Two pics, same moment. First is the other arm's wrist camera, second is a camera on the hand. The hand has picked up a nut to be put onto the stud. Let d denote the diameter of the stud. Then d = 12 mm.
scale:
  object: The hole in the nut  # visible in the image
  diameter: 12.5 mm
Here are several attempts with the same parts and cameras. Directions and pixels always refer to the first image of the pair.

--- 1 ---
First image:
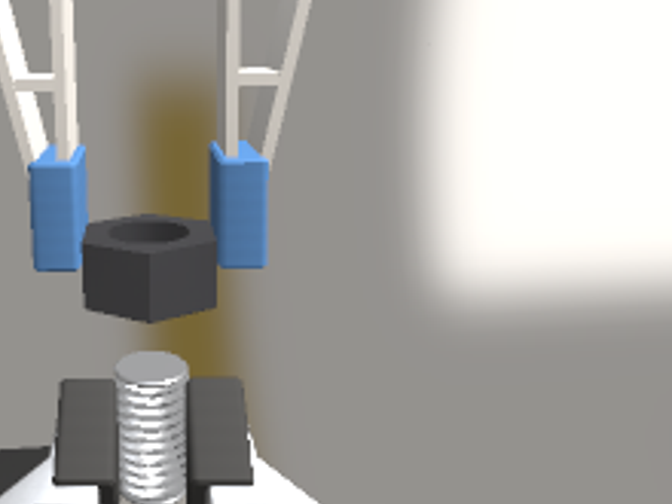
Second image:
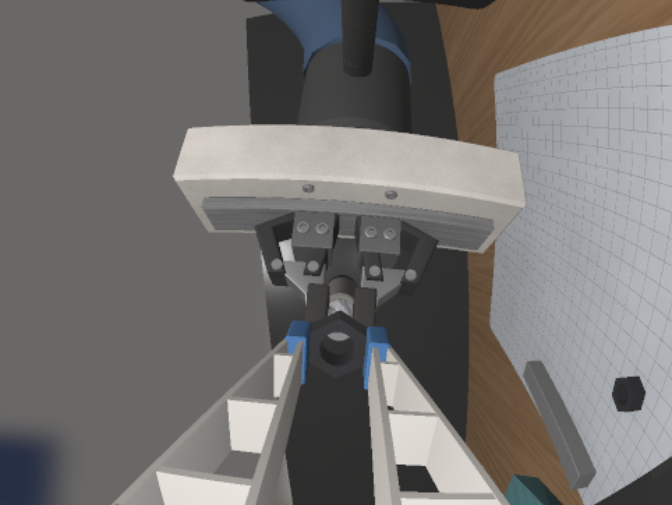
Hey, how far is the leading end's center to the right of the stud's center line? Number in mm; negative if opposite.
0.0
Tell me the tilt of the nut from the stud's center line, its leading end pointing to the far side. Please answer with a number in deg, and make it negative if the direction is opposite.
0
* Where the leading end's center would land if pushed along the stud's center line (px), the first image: (150, 365)

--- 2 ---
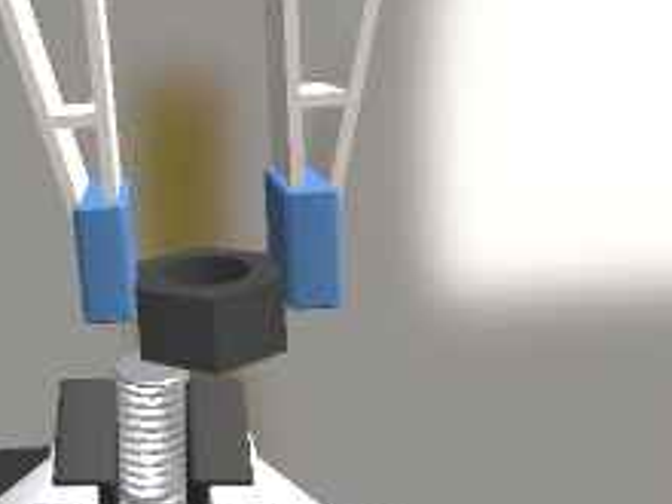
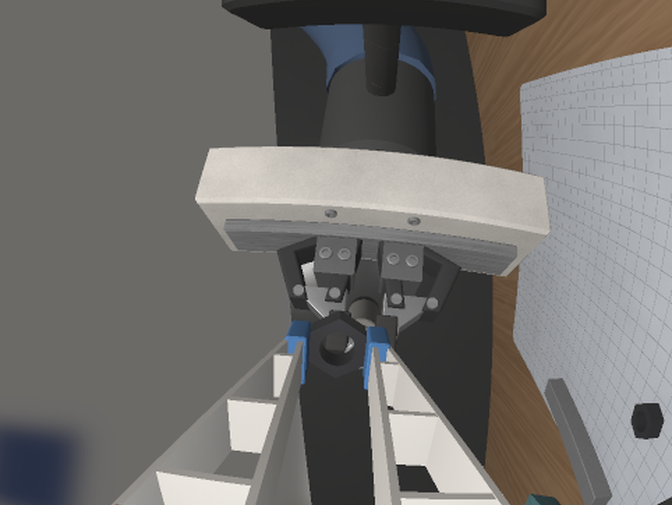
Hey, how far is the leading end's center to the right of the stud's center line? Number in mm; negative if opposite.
8.8
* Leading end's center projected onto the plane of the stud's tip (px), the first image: (210, 397)

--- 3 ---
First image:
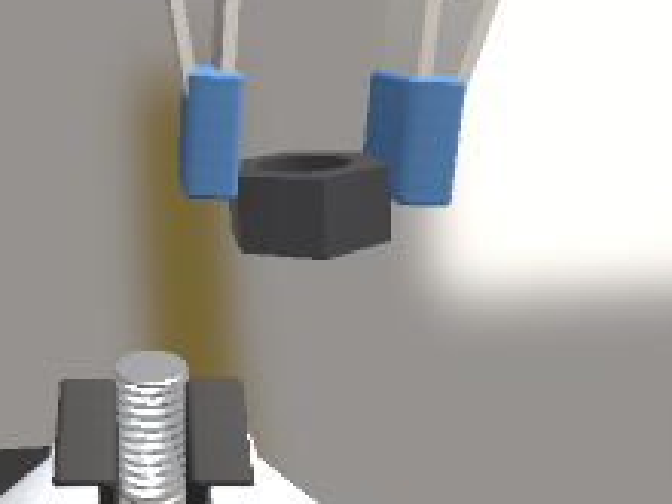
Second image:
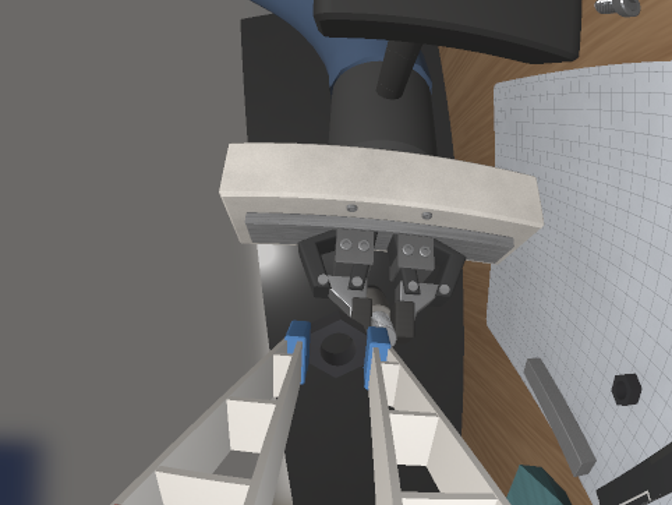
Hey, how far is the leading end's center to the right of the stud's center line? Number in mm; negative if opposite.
22.3
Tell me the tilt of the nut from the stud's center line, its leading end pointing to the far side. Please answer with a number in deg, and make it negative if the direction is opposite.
0
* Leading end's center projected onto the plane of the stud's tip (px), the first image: (302, 390)

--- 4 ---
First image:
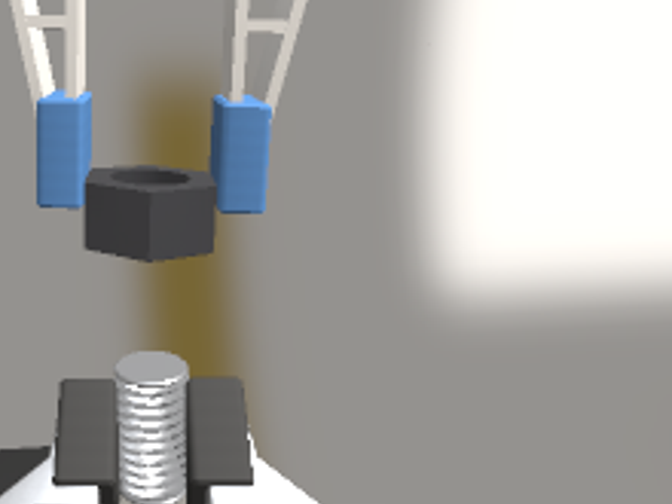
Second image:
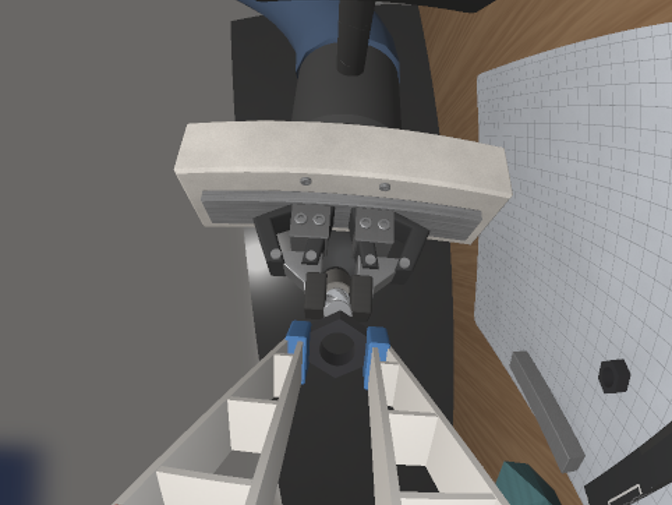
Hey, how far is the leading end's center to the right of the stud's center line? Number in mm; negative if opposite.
-0.1
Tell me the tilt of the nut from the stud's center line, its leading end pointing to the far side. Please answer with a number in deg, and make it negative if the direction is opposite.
-1
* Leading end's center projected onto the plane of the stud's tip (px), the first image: (150, 356)

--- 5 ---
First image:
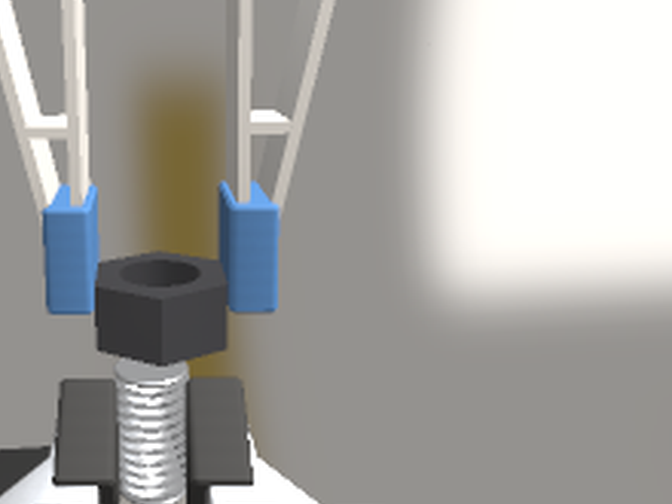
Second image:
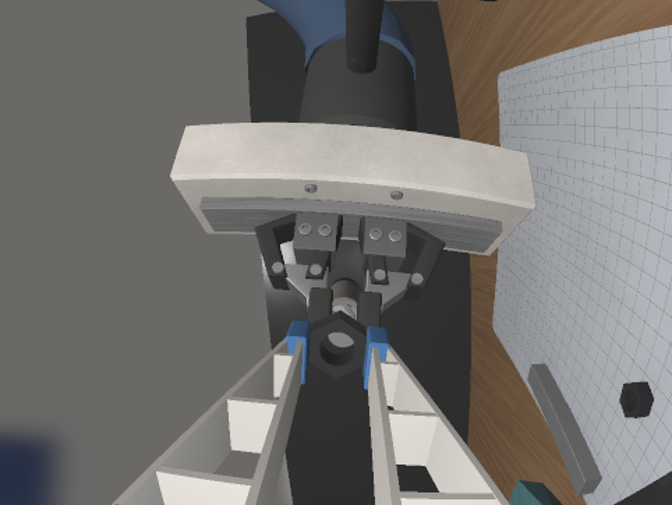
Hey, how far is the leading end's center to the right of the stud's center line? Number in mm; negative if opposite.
1.6
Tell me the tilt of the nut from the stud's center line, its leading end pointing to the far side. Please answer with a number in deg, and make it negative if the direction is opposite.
0
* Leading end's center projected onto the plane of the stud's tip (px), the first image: (161, 365)

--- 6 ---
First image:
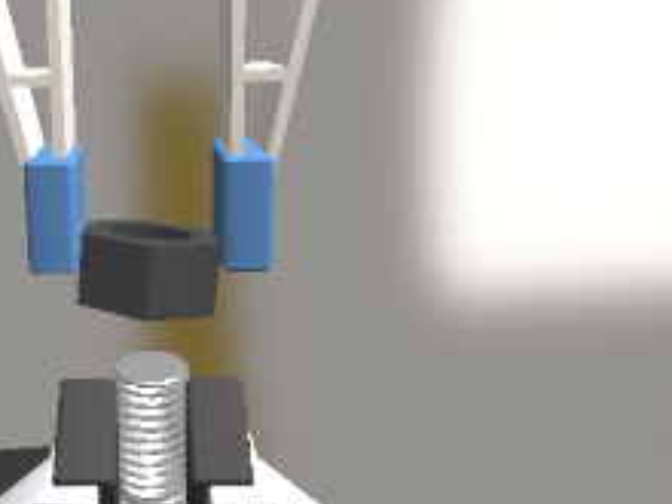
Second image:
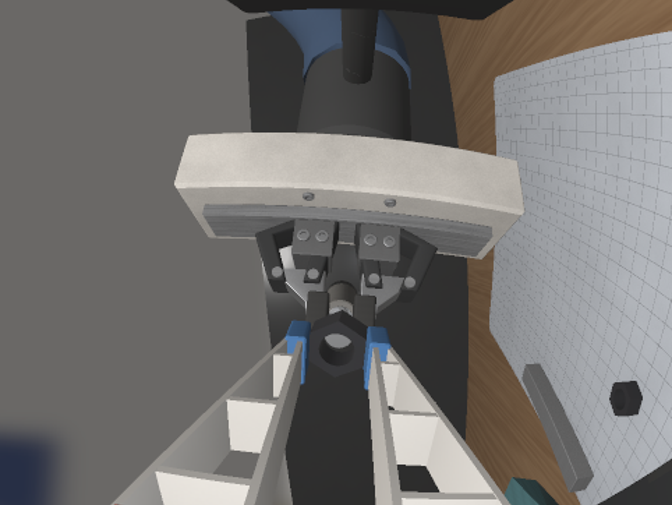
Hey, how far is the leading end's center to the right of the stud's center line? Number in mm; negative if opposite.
-0.7
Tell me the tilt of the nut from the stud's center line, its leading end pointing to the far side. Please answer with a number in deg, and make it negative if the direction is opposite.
-6
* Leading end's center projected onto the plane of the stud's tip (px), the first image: (146, 378)
